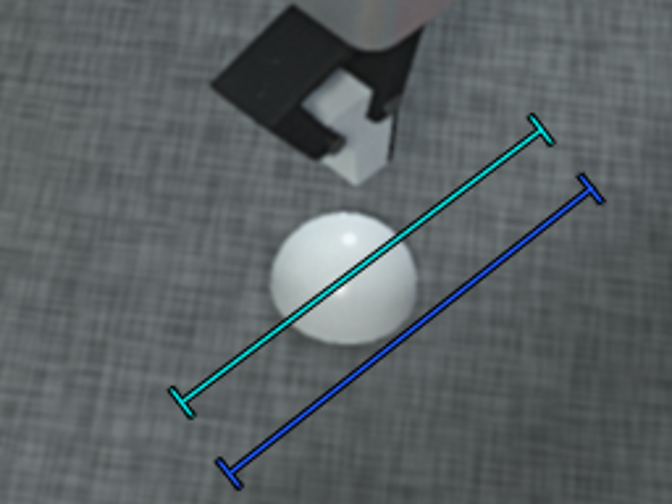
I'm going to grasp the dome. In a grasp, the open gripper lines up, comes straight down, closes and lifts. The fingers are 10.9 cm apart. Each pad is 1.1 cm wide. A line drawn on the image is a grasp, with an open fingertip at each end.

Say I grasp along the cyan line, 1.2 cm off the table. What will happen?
It slips out of the fingers as they lift.
